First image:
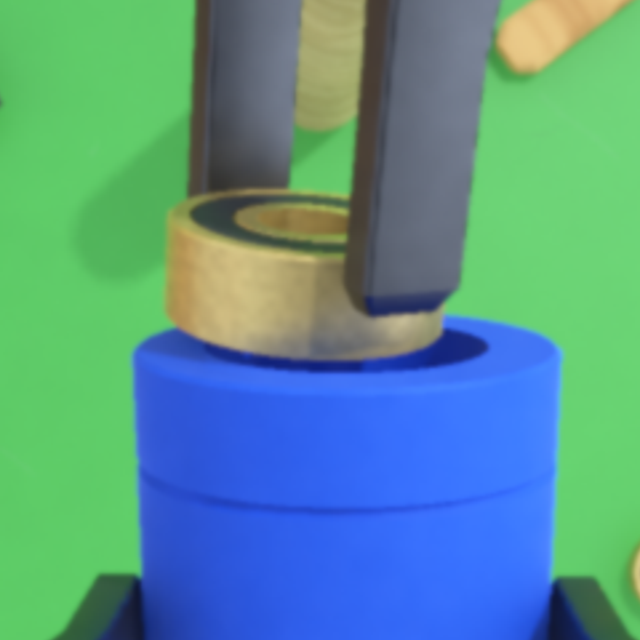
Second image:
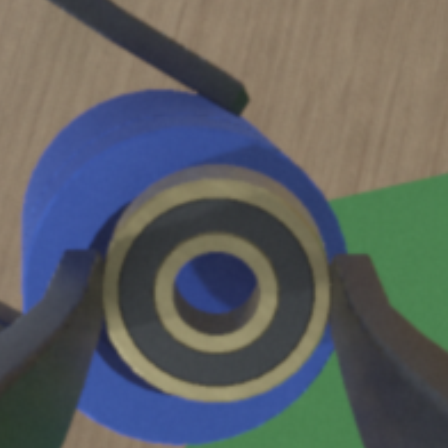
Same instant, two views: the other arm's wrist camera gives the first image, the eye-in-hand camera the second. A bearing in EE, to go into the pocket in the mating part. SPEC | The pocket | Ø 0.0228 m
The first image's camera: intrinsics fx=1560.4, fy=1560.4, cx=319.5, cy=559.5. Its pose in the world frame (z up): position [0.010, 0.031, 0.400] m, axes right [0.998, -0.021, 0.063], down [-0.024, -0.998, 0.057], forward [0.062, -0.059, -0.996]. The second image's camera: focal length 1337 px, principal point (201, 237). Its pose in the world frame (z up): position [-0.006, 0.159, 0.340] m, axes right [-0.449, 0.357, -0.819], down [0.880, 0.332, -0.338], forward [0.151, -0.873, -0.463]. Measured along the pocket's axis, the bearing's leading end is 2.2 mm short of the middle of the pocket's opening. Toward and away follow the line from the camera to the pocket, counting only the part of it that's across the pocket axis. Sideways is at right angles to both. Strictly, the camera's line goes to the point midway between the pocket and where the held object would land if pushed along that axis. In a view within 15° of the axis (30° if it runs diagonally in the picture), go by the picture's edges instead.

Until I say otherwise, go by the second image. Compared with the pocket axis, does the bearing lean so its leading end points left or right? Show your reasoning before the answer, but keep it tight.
Leading end at (216, 272)
10 mm back along its center line: (216, 301)
If it were straight, that would be at (231, 300)
The difference has a component of 14.4 px left
At about 10.7 px/mm, that's 14.4 / 10.7 = 1.3 mm
Its rear end leans asin(1.3 / 10) = 7° that way, so its leading end points right
Answer: right
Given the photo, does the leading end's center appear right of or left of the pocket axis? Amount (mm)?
right, 3.3 mm
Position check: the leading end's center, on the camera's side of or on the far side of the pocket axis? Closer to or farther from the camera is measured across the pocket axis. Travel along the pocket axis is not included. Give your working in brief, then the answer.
The second image: leading end at (216, 272), pocket at (189, 291)
The first image: leading end at (303, 315), pocket at (346, 344)
Let g be the gap along the axis, d the offset away from the second image's camera, and s the offset to the right in the second image
s ≈ 3.3 mm
In the second image it looks -0.6 mm out along the axis: 0.3 g + 0.95 d - 0.04 s = -0.6
In the first image it looks 2.3 mm out along the axis: 0.98 g + 0.15 d + 0.1 s = 2.3
Solving: g = 2.2 mm, d = -1.2 mm
Answer: camera's side
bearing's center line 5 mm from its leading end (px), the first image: (308, 253)
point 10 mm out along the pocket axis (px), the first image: (346, 217)
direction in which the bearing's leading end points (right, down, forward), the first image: [-0.08, 0.90, 0.43]
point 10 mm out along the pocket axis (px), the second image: (202, 319)
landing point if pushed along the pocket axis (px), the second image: (213, 267)
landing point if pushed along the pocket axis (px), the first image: (303, 342)
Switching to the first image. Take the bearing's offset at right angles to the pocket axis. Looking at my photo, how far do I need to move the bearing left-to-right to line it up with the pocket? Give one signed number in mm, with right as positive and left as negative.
+3.4 mm
